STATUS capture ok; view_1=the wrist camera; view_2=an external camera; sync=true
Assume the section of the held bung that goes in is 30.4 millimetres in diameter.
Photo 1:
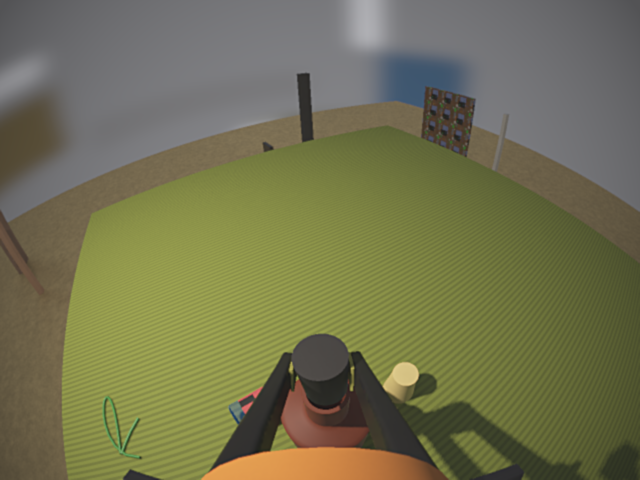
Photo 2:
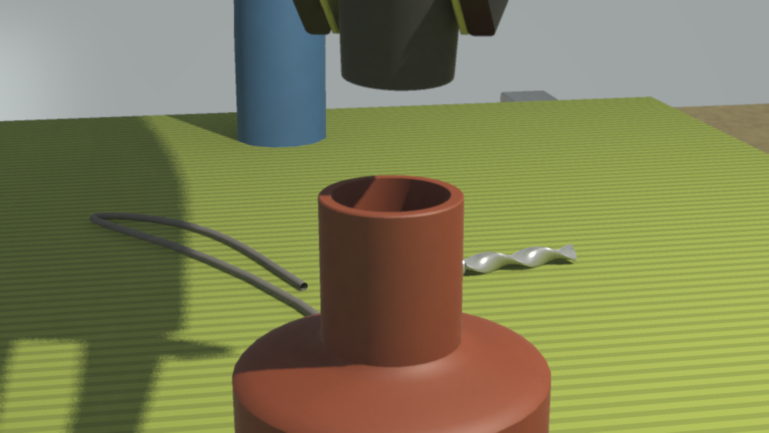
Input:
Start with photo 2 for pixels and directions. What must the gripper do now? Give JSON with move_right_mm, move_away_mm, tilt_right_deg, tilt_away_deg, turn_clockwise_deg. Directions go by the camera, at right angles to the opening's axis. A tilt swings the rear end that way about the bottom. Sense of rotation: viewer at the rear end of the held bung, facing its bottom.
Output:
{"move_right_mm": -1.8, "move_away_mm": -7.3, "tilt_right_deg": -1, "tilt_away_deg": 5, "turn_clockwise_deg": 0}
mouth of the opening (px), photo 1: (325, 391)
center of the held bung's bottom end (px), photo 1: (326, 386)
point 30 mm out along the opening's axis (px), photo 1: (324, 375)
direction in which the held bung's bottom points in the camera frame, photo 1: [0.11, 0.83, 0.56]
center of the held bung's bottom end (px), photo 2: (397, 74)
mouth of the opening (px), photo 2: (390, 194)
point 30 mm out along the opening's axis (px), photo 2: (390, 77)
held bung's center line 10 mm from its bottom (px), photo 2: (398, 35)
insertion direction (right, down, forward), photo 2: [0.00, 0.95, 0.30]
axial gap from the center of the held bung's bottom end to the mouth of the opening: 29.3 mm
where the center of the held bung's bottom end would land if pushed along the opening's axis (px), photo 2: (397, 186)
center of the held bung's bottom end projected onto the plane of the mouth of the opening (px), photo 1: (327, 400)
